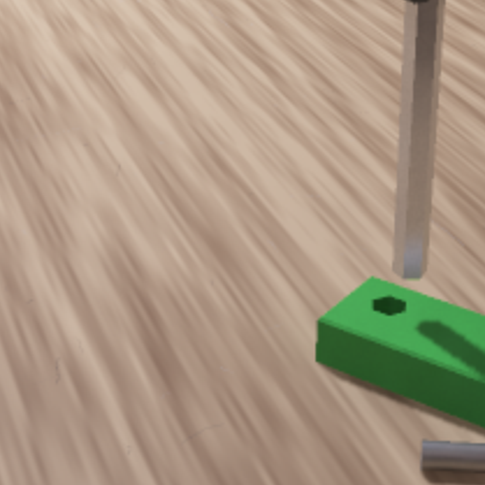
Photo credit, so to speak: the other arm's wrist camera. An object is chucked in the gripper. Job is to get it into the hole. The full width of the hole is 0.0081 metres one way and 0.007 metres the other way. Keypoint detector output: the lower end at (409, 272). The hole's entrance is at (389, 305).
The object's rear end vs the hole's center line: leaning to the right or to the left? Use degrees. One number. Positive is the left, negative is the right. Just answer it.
1.1
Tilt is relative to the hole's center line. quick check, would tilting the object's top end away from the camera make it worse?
no
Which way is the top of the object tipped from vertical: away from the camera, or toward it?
toward
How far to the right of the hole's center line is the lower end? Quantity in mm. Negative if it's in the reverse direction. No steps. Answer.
3.7
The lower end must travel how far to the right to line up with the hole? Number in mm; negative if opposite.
-3.7
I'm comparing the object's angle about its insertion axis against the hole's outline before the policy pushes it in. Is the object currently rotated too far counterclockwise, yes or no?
No.
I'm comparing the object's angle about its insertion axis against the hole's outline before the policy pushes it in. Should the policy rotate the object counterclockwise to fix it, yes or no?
Yes.
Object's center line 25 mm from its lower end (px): (415, 162)
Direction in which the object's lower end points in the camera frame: [-0.02, 0.83, 0.56]
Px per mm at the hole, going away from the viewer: 2.5
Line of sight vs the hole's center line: 58.1°
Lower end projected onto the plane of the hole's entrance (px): (406, 312)
